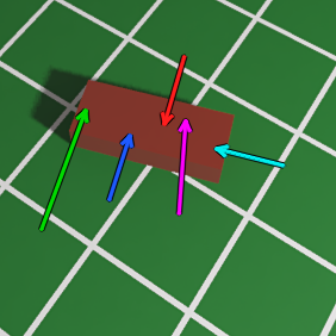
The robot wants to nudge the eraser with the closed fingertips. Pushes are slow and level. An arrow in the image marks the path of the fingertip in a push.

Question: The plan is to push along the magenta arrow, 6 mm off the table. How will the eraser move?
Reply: It slides, and turns counterclockwise by about 50° (seen from above).
